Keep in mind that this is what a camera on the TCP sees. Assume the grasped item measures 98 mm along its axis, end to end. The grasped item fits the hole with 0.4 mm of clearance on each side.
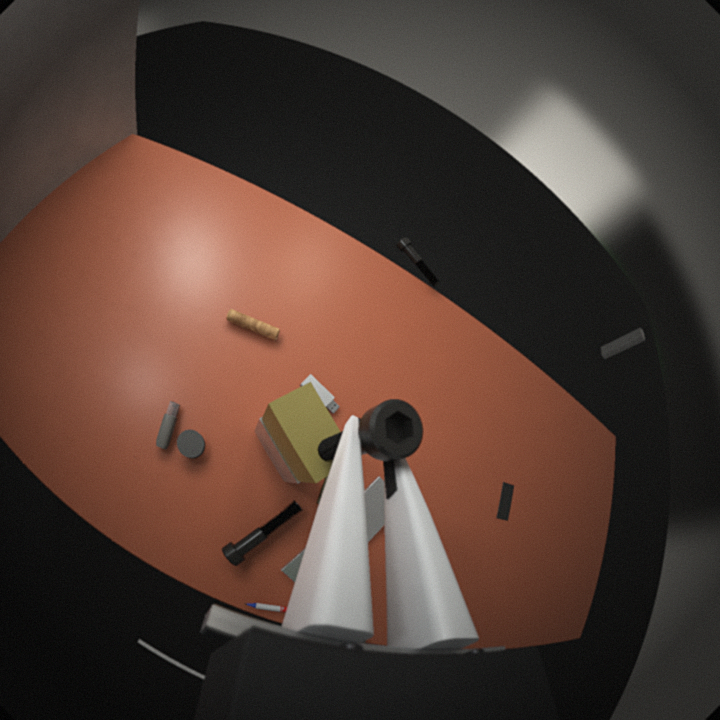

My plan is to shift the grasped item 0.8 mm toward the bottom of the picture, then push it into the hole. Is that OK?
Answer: Yes. It's already straight, so go ahead.
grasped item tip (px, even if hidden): [329, 449]
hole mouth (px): [329, 450]
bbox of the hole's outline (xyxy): [317, 438, 340, 462]
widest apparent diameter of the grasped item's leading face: 21 px
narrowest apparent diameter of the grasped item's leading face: 20 px
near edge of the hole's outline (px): [318, 453]
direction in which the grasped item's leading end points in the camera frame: [-0.37, 0.34, 0.86]
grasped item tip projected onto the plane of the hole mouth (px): [328, 449]
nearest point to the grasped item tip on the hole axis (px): [330, 449]
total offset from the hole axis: 0.8 mm
